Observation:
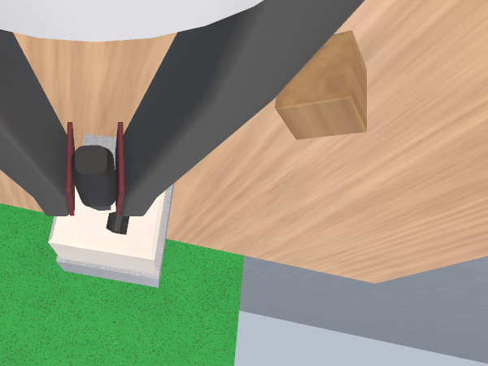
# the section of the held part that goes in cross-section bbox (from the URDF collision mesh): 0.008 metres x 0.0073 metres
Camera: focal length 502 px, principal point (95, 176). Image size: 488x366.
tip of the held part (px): (100, 199)
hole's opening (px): (117, 222)
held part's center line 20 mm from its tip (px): (96, 185)
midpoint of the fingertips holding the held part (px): (95, 185)
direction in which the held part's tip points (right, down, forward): [0.06, 0.27, 0.96]
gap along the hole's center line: 15.8 mm
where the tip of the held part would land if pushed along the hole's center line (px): (104, 213)
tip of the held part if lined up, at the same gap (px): (114, 208)

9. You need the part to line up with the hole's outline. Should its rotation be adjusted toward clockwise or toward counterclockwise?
It should be adjusted toward clockwise.

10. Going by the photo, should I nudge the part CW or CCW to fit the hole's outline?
Nudge it 11° CW.

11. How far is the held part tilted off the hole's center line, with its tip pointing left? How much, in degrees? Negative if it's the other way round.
1

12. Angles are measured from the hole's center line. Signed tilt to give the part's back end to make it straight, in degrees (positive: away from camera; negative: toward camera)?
+8°

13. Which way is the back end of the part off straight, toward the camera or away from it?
Toward the camera, by 8°.

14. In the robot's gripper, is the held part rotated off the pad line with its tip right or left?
right

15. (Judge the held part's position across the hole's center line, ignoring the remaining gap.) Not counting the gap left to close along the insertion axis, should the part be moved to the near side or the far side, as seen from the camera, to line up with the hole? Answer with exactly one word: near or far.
near

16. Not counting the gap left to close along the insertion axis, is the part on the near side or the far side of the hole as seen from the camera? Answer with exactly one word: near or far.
far

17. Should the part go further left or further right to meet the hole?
right

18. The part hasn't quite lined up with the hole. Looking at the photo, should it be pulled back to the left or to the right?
It should be pulled back to the right.
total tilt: 8 degrees
